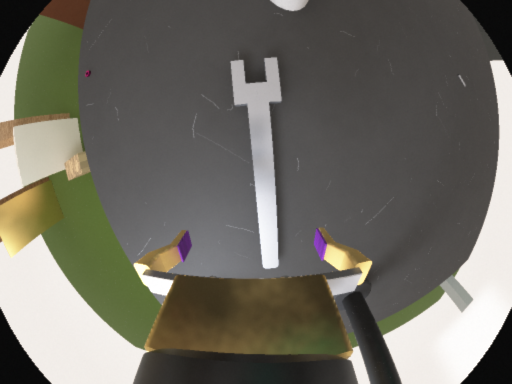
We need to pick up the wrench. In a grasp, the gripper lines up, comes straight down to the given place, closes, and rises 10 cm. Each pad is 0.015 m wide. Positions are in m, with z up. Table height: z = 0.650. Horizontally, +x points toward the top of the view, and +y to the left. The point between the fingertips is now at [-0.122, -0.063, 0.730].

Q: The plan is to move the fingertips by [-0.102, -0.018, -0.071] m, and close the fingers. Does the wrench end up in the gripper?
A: No.

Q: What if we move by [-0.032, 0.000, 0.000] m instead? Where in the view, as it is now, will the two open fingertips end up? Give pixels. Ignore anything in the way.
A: [197, 267] and [308, 265]

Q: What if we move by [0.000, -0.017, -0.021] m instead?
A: [215, 225] and [325, 222]

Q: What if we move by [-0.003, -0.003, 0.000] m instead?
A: [194, 241] and [317, 238]

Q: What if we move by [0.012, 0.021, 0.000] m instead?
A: [164, 224] and [289, 224]

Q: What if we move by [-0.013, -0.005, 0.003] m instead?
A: [198, 253] and [319, 250]

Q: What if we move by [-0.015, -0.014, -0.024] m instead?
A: [215, 237] and [318, 234]

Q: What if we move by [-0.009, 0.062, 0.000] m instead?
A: [134, 240] and [235, 247]
